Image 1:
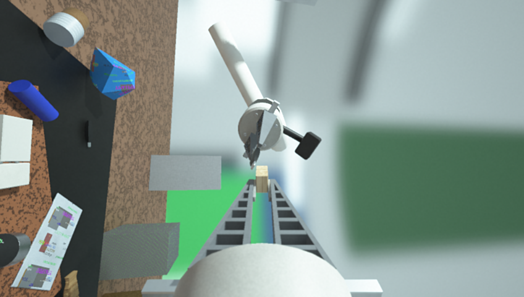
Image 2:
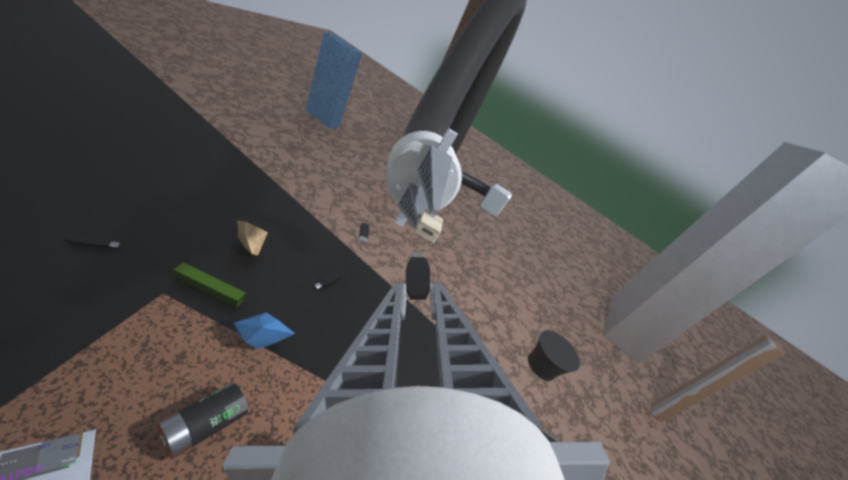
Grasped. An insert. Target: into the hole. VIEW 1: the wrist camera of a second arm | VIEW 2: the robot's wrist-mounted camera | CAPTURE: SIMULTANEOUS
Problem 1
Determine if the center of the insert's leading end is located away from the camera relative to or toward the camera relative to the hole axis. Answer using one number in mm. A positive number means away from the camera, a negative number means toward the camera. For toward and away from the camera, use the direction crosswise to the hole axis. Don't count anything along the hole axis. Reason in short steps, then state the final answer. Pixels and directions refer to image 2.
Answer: Image 2: leading end at (417, 252), hole at (427, 231)
Image 1: leading end at (252, 167), hole at (262, 173)
Let g be the gap along the axis, d the offset away from image 2's camera, and s the offset to the right in image 2
s ≈ -1.9 mm
In image 2 it looks 13.3 mm out along the axis: 0.38 g + 0.92 d + 0.01 s = 13.3
In image 1 it looks -8.5 mm across the axis (right is positive): -0.97 d + 0.26 s = -8.5
Solving: g = 15.1 mm, d = 8.3 mm
=> 8.3
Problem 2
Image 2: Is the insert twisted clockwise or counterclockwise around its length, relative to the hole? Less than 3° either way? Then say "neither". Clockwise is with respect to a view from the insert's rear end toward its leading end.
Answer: counterclockwise
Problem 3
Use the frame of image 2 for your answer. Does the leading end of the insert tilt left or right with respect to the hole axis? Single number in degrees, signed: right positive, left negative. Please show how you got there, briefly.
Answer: Leading end at (417, 252)
30 mm back along its center line: (418, 279)
If it were straight, that would be at (410, 278)
The difference has a component of 7.6 px right
At about 1.98 px/mm, that's 7.6 / 1.98 = 3.8 mm
Its rear end leans asin(3.8 / 30) = 7° that way, so its leading end points left
=> -7
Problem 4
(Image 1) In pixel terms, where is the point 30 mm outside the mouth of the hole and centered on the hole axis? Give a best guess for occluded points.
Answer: (262, 162)
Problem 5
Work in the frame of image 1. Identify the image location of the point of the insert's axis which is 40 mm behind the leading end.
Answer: (256, 151)
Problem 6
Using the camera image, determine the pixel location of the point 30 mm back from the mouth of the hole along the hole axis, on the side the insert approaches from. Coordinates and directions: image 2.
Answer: (421, 252)
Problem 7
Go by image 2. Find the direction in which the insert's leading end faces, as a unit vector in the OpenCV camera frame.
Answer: [-0.02, -0.41, 0.91]
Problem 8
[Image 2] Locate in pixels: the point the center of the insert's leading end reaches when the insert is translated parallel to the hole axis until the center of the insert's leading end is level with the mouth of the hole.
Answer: (421, 242)
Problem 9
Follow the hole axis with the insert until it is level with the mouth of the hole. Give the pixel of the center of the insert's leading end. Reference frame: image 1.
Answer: (252, 172)
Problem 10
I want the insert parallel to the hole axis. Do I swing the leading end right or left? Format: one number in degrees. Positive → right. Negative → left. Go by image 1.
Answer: 2
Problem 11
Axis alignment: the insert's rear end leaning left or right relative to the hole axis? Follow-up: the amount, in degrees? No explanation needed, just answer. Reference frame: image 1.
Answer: right, 2°
